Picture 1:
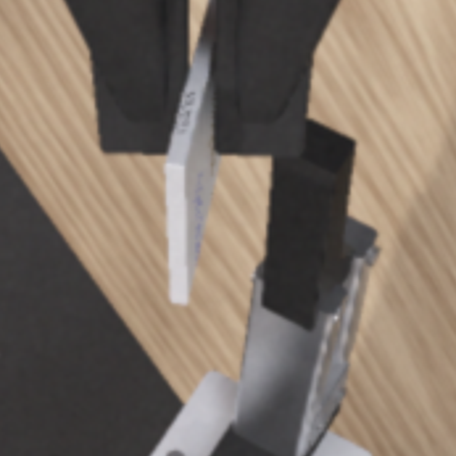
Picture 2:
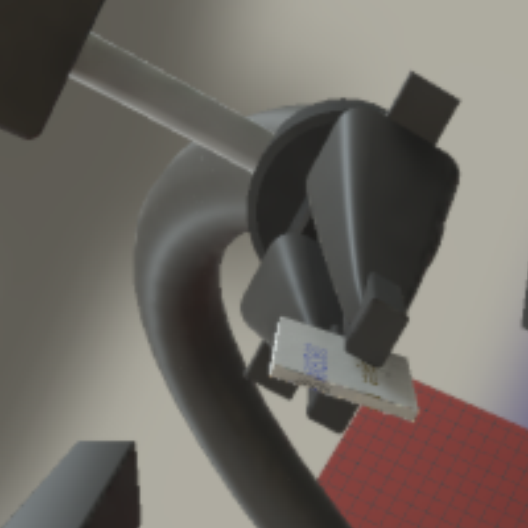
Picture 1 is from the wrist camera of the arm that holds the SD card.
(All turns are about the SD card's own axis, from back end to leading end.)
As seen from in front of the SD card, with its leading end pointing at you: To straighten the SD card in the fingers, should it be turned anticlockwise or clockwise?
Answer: clockwise
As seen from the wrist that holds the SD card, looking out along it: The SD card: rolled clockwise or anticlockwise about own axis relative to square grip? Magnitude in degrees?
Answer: clockwise, 10 deg
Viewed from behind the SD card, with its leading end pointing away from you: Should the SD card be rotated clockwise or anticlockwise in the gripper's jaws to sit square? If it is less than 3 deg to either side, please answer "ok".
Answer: anticlockwise
